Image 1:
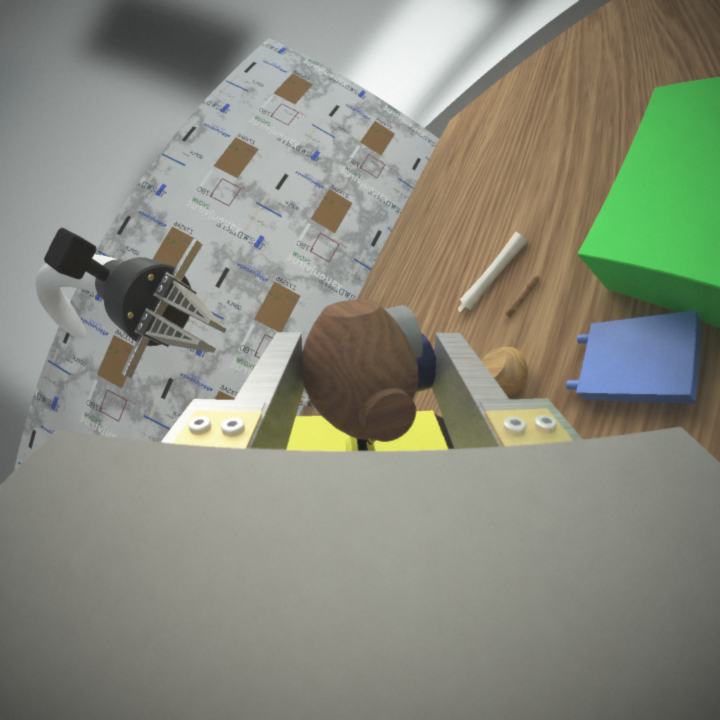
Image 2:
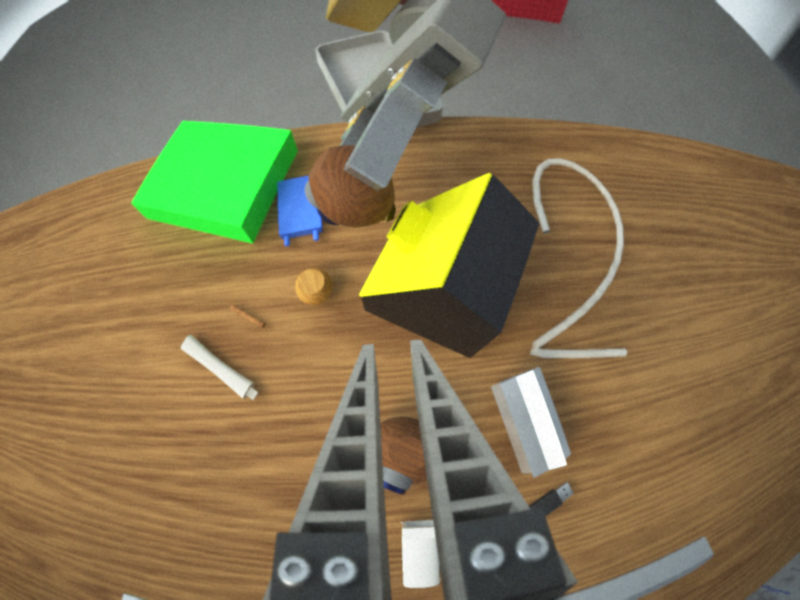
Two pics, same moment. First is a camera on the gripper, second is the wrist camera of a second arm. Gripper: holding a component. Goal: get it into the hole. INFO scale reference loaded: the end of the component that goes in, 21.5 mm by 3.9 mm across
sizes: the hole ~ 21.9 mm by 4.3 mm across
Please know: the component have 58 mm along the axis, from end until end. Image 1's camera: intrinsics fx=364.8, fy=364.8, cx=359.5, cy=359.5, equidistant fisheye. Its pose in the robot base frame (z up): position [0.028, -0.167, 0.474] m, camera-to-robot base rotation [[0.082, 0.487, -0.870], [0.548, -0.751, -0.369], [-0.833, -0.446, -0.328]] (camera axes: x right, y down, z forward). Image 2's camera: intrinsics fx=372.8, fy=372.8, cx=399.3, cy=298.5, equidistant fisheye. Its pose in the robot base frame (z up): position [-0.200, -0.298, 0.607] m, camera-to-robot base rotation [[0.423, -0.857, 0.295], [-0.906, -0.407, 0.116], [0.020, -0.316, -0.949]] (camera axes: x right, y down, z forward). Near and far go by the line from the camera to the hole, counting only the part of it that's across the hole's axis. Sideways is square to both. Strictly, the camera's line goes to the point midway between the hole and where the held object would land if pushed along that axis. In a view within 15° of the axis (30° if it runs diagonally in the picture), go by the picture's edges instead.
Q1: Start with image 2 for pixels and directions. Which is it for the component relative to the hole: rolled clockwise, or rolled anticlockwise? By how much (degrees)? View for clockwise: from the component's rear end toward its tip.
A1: 16° anticlockwise

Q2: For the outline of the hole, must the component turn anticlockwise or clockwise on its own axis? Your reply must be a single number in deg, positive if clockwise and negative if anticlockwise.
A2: 16

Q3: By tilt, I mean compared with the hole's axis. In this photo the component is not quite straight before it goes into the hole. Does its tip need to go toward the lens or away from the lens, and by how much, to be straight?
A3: Toward the lens, 9°

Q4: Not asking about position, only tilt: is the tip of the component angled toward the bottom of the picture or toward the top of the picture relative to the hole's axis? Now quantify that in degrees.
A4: 2° up

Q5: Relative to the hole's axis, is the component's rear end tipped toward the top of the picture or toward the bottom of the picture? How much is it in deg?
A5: 2° down

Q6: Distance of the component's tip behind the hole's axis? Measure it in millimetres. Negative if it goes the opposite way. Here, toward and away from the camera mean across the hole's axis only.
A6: 2

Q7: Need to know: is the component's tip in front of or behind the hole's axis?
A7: behind

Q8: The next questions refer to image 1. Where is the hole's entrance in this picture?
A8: (362, 444)

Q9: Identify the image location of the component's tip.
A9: (367, 439)

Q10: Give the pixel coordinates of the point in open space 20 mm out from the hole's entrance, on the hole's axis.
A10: (362, 407)

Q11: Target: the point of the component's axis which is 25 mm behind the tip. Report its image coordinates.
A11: (361, 388)

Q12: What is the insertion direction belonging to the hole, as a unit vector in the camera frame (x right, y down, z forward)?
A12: [-0.01, 0.87, 0.49]

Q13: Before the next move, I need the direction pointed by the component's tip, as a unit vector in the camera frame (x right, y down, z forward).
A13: [0.11, 0.91, 0.40]

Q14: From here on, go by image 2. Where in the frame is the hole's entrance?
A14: (399, 218)

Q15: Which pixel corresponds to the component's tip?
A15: (394, 214)

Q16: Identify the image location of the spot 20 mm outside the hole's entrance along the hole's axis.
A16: (374, 199)

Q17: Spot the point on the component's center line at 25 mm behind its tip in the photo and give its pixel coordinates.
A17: (363, 193)

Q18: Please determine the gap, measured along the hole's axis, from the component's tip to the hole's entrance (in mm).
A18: 3

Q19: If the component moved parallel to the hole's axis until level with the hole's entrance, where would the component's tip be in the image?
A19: (398, 217)

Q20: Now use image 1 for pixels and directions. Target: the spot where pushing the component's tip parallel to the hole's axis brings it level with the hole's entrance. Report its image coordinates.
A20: (367, 445)

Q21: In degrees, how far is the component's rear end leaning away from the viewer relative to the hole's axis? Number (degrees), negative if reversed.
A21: 6
